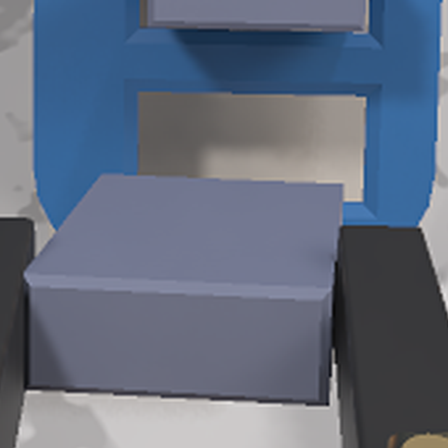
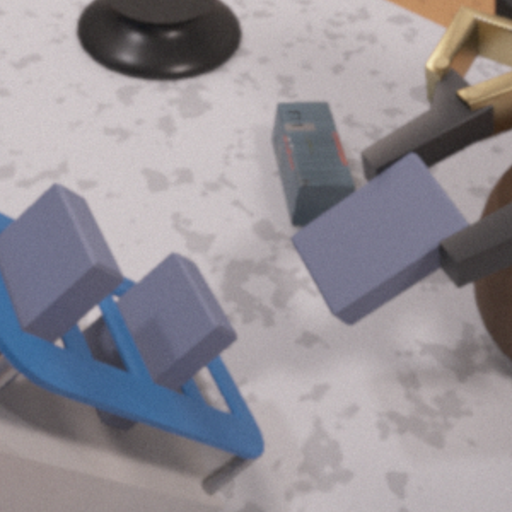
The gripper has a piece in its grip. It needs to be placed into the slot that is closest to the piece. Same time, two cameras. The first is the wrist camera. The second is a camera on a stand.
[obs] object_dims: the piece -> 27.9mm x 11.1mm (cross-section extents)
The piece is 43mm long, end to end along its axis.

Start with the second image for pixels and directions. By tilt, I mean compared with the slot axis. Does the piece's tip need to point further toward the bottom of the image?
Yes

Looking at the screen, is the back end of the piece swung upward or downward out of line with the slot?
downward

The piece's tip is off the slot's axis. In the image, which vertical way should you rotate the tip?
Down

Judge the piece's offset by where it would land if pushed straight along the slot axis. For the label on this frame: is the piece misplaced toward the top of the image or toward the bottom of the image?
Bottom

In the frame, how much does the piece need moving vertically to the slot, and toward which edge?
3.9 mm, toward the top edge

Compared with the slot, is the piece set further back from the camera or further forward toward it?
Further forward

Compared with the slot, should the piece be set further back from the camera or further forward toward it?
Further back
